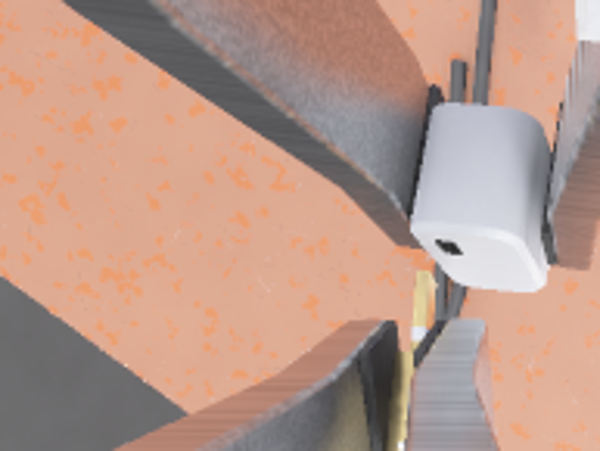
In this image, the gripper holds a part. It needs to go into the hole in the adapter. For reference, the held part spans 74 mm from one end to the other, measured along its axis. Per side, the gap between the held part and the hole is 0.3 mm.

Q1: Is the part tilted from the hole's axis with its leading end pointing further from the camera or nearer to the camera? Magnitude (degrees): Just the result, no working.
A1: further, 8°

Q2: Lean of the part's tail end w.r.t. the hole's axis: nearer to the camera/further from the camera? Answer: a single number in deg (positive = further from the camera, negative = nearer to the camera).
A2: -8

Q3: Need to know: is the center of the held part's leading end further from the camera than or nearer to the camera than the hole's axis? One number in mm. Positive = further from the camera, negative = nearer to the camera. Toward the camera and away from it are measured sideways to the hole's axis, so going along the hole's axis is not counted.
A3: +1.6

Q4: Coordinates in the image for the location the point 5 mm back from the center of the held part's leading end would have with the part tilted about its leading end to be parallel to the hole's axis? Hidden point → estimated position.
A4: [420, 308]

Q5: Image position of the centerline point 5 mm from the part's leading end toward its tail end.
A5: [424, 307]

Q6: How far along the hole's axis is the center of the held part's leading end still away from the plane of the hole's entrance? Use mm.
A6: 4.9 mm

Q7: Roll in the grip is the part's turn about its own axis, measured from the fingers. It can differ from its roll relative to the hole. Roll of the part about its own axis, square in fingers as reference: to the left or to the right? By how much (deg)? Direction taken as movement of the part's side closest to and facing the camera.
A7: Hard to tell from this view: somewhere between 38° left and 10° right. I'd look again from closer, or from another side.

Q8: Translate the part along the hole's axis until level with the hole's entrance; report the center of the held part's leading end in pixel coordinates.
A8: [431, 247]

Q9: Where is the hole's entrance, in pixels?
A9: [449, 247]

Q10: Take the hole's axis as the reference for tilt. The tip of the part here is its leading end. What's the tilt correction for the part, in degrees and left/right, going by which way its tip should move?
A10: 6° right

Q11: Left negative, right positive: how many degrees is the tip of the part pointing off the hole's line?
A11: -6°

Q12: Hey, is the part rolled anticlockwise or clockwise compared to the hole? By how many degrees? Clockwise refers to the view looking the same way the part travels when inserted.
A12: Can't tell exactly from this view: somewhere between 35° clockwise and 13° anticlockwise. I'd look again from closer, or from another side.
